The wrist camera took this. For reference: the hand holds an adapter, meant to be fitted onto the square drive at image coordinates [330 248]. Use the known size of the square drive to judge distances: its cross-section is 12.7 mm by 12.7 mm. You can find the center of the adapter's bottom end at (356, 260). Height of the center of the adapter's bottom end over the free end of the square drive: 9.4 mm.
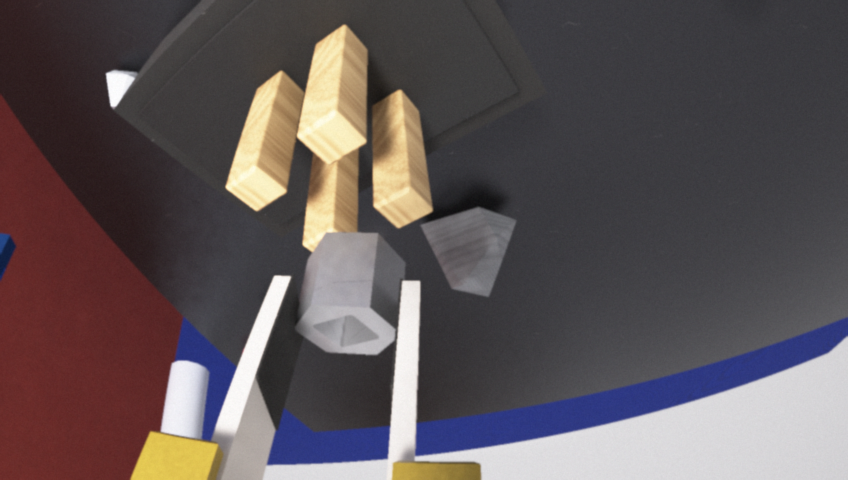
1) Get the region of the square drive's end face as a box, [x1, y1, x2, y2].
[305, 233, 354, 263]
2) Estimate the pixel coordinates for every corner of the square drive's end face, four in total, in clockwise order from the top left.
(305, 247), (331, 233), (354, 250), (328, 263)
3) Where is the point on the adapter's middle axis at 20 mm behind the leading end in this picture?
(347, 320)
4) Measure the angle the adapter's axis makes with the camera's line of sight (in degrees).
52 deg
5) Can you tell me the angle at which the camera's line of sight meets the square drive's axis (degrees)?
51 deg
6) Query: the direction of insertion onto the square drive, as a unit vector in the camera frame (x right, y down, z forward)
[-0.09, -0.77, 0.63]
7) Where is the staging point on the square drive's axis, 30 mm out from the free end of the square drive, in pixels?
(326, 334)
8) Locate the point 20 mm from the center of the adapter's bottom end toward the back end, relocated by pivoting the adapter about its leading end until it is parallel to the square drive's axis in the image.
(356, 321)
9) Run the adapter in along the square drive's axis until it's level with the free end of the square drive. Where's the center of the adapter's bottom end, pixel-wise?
(356, 235)
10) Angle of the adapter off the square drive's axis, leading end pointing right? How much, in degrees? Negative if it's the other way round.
6
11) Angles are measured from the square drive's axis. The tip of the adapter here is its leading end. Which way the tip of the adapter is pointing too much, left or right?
It points too much to the right.
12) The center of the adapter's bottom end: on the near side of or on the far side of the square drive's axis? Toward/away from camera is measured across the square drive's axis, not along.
Near side
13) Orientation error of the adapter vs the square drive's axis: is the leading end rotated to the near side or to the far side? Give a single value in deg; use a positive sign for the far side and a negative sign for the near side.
0
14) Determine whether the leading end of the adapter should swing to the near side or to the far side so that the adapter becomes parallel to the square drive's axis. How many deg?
0 deg
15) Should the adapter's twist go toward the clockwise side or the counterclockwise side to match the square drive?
counterclockwise
